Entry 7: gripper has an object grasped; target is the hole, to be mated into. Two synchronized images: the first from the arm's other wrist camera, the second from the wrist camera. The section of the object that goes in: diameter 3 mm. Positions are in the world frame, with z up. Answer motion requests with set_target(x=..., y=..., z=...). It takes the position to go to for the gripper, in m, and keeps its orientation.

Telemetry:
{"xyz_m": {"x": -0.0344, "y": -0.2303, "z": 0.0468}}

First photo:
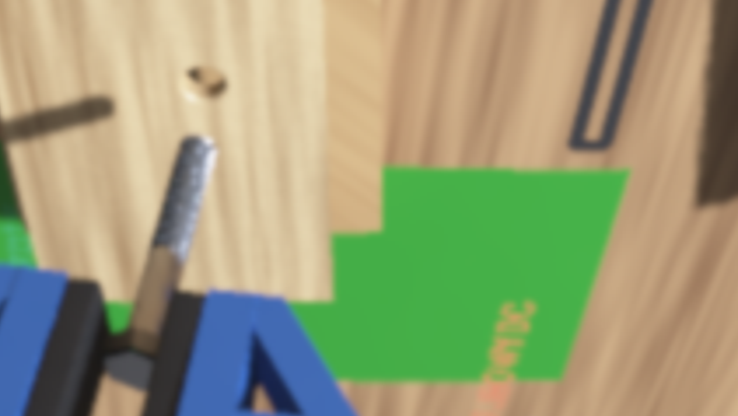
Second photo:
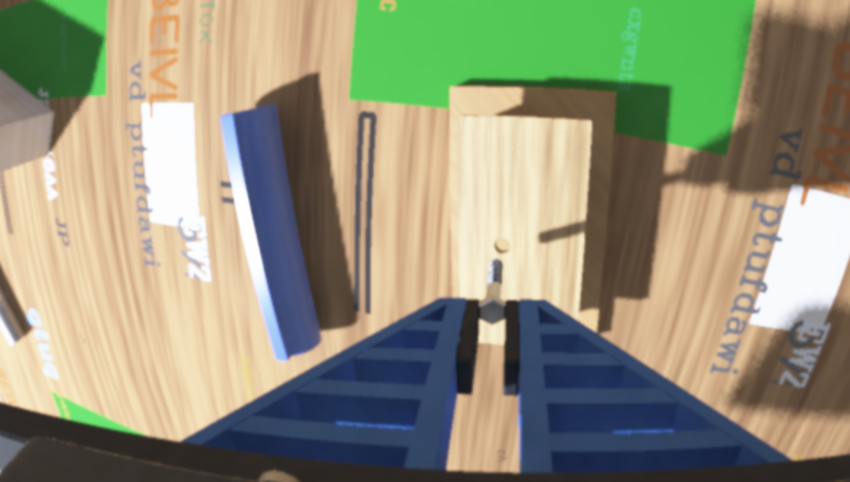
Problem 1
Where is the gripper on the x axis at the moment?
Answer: -0.0344 m
